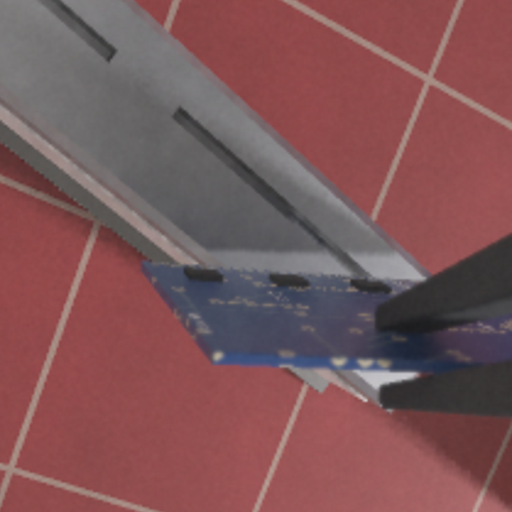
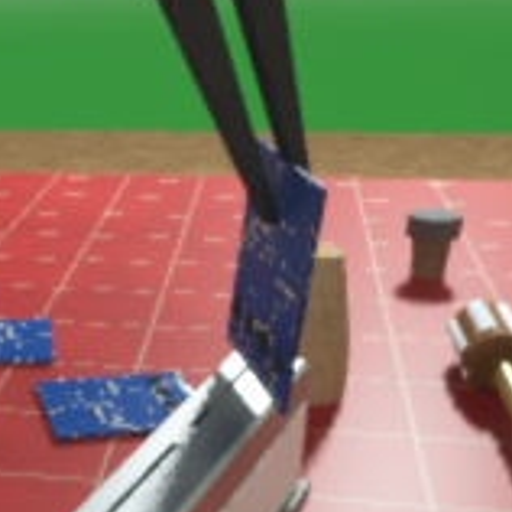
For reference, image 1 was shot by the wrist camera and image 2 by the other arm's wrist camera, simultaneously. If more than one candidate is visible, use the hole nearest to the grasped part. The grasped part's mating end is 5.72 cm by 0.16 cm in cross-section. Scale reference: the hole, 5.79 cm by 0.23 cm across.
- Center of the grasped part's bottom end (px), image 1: (306, 277)
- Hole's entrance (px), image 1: (306, 226)
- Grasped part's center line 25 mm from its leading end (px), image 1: (348, 305)
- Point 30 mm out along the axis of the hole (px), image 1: (368, 240)
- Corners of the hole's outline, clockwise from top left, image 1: (180, 106), (422, 320), (414, 330), (172, 118)
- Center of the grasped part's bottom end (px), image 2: (253, 374)
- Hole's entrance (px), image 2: (225, 390)
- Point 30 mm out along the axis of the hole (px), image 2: (231, 295)
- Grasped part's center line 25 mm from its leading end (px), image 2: (266, 295)
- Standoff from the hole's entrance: 5 mm
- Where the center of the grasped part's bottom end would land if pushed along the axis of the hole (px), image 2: (252, 390)
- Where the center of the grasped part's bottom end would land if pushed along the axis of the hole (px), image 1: (297, 273)
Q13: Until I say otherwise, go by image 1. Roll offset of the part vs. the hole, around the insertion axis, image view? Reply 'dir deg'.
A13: ccw 34
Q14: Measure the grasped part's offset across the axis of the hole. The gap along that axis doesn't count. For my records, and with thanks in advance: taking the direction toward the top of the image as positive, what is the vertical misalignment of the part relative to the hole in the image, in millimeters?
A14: -8 mm
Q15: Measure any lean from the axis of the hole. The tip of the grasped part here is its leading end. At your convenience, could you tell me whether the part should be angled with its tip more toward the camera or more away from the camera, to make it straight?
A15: Toward
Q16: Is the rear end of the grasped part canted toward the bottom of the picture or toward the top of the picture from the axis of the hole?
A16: Down
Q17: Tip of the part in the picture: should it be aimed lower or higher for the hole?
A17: lower
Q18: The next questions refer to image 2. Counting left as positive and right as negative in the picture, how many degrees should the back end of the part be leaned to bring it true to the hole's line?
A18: 5°
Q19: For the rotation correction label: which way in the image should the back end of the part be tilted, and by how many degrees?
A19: Left, 5°
